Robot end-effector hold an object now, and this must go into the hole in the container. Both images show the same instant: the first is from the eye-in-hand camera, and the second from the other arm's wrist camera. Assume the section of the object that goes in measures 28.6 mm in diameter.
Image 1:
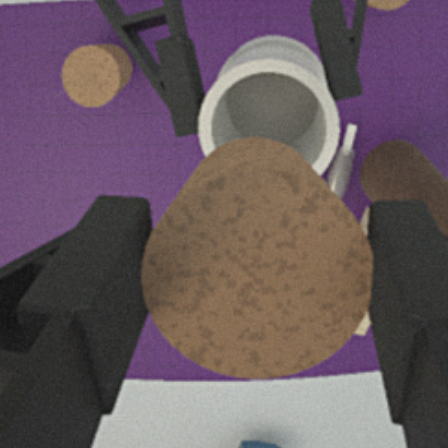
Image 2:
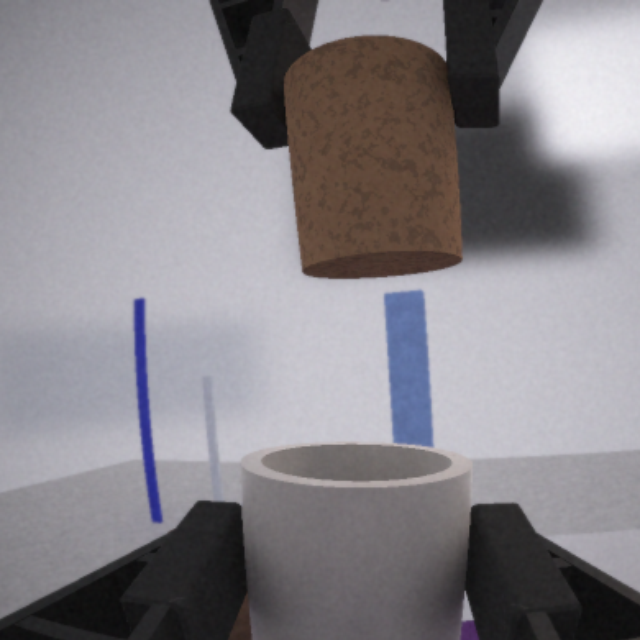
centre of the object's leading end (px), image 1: [254, 204]
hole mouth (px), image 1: [268, 129]
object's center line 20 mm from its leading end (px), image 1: [256, 241]
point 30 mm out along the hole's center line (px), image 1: [263, 167]
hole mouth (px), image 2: [356, 459]
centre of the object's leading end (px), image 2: [382, 266]
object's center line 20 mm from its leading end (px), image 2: [373, 156]
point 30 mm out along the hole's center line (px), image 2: [359, 262]
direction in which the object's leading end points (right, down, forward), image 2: [0.08, 0.99, 0.12]
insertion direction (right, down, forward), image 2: [-0.01, 1.00, 0.05]
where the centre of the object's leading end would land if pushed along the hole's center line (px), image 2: [379, 451]
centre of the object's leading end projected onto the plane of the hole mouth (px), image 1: [261, 158]
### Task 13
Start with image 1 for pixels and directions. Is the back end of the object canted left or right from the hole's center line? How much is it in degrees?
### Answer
3° right
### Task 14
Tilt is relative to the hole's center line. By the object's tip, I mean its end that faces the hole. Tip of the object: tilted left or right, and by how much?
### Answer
Left by 3°
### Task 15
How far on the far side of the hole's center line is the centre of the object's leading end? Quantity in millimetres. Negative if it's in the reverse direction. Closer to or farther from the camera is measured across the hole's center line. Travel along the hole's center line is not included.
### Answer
+7.6
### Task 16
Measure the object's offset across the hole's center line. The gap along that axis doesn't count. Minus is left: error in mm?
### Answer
-0.8 mm
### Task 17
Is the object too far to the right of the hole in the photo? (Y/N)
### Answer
N
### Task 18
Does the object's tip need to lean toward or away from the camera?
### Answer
It needs to lean toward the camera.
